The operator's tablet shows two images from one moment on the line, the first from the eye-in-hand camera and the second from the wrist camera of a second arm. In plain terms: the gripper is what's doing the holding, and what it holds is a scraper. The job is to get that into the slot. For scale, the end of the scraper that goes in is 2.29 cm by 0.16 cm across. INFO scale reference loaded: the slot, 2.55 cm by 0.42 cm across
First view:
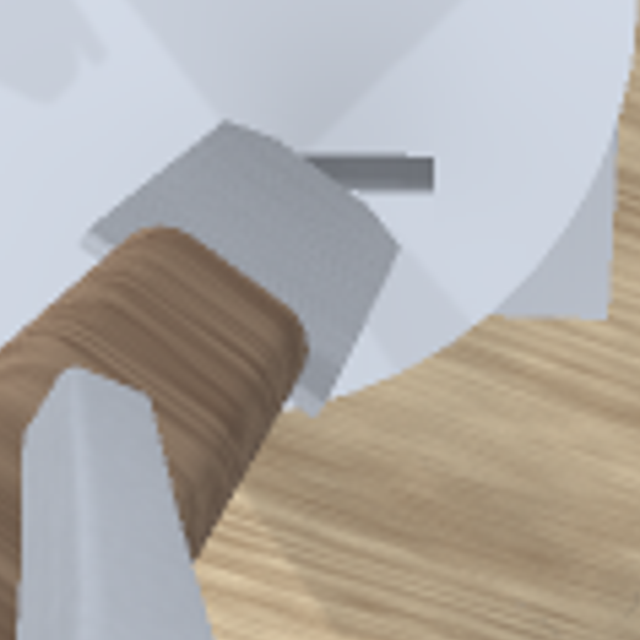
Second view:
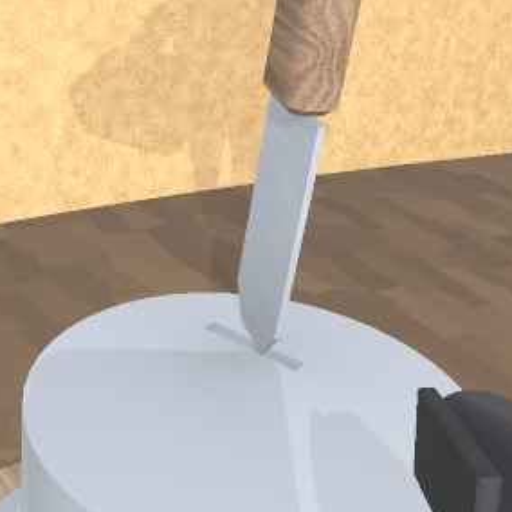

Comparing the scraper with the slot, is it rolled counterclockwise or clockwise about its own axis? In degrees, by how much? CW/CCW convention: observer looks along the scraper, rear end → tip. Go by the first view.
Clockwise, 34°

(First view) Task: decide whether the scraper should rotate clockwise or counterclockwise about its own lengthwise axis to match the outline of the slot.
Counterclockwise

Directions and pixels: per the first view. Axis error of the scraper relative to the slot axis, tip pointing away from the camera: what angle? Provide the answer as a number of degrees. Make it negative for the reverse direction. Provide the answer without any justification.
4

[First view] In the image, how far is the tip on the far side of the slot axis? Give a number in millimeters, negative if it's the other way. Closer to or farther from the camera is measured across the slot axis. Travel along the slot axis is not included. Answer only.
-1

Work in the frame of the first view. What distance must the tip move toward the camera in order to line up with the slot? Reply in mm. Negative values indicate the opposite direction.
-1

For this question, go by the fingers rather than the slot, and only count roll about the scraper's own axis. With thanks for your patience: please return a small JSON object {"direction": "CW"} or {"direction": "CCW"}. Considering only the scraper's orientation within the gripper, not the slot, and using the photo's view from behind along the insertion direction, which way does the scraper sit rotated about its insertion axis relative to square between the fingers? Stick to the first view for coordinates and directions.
{"direction": "CW"}

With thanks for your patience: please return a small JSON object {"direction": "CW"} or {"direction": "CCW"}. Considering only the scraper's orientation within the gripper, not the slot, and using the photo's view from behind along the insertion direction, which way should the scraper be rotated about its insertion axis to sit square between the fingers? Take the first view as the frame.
{"direction": "CCW"}

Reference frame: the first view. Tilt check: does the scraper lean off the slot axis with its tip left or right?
Right

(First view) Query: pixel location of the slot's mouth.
[319, 172]

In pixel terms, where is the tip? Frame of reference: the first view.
[320, 174]

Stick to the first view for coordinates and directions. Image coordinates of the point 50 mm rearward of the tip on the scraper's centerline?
[225, 293]

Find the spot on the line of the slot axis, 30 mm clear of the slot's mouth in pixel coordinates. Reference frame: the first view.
[289, 262]

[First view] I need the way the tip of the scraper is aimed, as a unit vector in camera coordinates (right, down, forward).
[0.33, -0.26, 0.91]

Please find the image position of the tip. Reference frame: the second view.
[252, 336]

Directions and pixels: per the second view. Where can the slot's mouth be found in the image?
[253, 345]

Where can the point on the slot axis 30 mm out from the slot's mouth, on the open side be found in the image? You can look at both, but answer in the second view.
[274, 228]

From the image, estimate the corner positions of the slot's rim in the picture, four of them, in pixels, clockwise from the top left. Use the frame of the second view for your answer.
[204, 327], [214, 321], [304, 364], [295, 371]

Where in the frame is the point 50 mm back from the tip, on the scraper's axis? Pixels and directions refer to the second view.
[290, 142]

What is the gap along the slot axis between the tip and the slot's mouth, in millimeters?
3 mm

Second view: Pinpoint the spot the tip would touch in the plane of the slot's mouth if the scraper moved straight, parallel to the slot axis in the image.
[251, 345]

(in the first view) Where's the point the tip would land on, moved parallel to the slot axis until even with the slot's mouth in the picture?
[322, 168]
